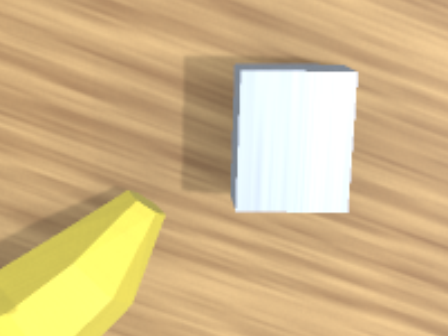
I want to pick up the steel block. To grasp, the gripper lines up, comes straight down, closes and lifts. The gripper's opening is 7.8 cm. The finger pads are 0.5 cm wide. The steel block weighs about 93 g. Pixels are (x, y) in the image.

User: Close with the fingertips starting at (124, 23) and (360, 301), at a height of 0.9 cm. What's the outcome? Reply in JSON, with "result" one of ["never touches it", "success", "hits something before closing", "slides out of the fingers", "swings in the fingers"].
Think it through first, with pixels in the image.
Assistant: Way in: clear.
The fingers overlap it by 0.9 cm from their tips.
They meet a corner or a slope.
That's too steep for friction to hold.
Answer: {"result": "slides out of the fingers"}
